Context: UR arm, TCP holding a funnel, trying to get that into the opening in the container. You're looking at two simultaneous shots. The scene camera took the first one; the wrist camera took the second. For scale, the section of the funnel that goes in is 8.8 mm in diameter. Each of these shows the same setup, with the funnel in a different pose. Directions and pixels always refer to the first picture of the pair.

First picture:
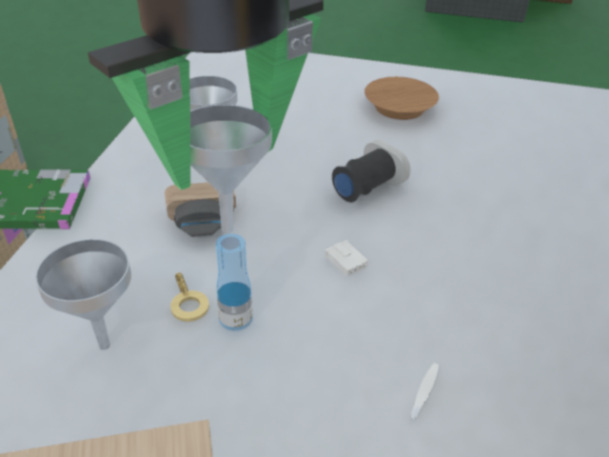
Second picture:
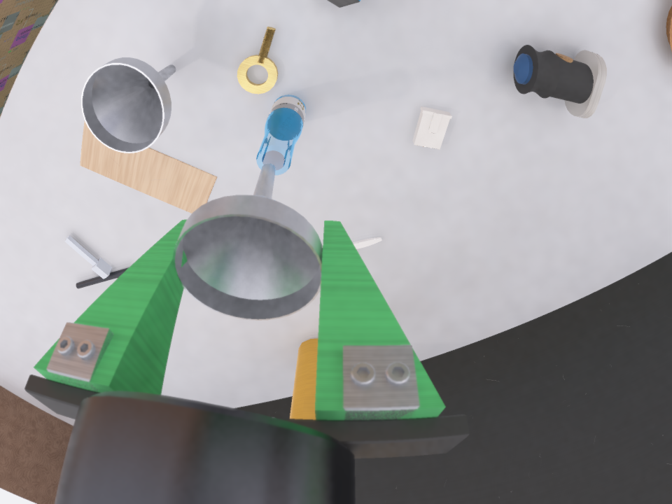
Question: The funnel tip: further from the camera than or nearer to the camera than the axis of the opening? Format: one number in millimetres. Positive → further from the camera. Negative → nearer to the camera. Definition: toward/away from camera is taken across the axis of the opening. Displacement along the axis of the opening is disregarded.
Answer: 0.6
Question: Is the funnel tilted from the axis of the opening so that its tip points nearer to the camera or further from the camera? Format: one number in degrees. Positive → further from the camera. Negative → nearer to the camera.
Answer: -2.6
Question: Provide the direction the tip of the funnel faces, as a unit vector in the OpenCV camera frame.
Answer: [-0.04, 0.79, 0.61]
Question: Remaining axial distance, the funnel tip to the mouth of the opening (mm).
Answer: 10.6 mm

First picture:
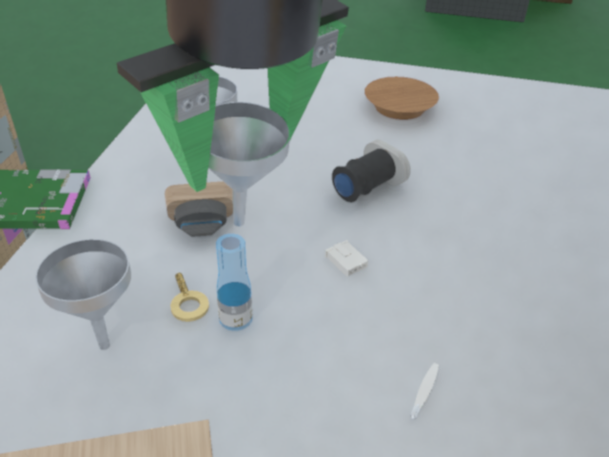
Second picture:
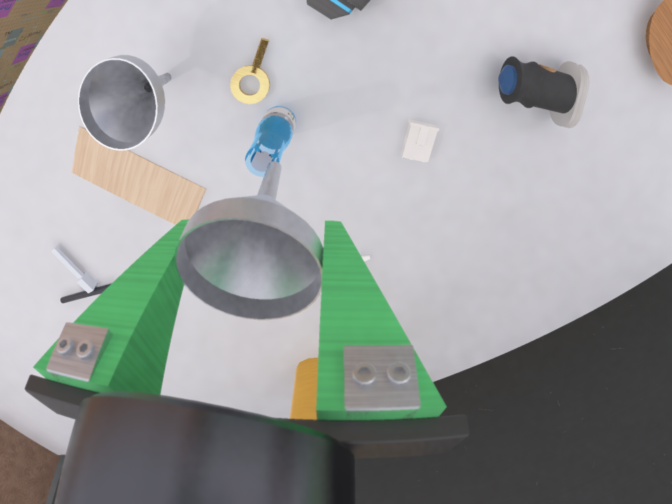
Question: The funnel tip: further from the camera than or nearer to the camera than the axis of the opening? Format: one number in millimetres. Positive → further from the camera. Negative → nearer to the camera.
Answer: 6.3
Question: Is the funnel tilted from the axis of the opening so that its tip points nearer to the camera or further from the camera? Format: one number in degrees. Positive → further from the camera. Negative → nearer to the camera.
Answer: 5.8
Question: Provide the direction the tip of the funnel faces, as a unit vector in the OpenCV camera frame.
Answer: [-0.09, 0.70, 0.71]
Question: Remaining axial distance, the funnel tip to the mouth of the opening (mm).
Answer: 11.2 mm
